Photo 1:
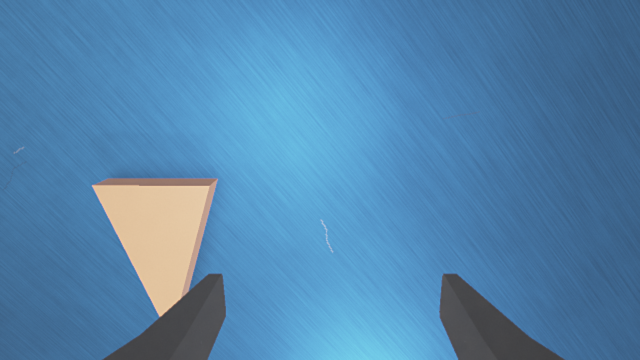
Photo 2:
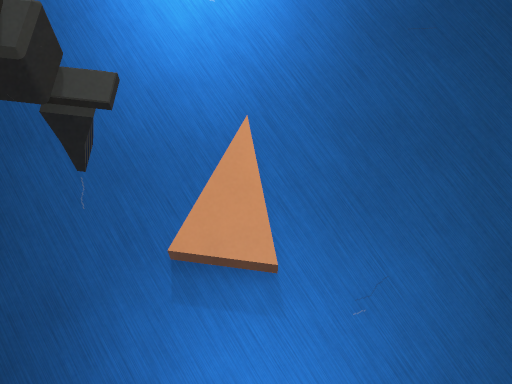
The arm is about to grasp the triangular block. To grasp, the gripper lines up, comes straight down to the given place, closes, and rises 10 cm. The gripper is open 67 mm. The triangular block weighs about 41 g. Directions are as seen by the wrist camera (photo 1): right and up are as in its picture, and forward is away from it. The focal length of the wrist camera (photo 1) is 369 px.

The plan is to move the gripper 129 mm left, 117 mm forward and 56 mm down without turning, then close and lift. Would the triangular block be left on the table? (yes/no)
yes

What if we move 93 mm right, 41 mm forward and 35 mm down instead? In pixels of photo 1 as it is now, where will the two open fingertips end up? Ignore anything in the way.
[467, 347] and [629, 348]

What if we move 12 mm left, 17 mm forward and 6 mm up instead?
[204, 261] and [391, 261]
